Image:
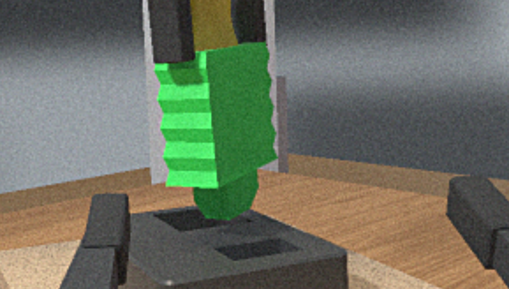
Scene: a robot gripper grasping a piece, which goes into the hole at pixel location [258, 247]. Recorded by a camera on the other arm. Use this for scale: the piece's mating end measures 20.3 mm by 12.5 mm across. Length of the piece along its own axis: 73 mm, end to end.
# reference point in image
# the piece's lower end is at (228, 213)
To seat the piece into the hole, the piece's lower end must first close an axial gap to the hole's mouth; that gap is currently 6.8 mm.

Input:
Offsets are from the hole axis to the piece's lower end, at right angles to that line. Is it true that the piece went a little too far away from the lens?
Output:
Yes

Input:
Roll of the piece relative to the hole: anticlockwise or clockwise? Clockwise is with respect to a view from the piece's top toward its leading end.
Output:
Anticlockwise

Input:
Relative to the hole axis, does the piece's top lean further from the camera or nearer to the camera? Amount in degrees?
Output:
Nearer, 2 degrees

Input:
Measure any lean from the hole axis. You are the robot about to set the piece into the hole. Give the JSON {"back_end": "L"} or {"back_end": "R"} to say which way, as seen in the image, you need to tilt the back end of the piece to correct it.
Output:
{"back_end": "R"}
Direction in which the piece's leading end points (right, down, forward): [0.10, 0.98, 0.14]
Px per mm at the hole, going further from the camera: 1.0
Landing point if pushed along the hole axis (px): (229, 233)
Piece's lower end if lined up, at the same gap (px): (257, 225)
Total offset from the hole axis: 18.4 mm
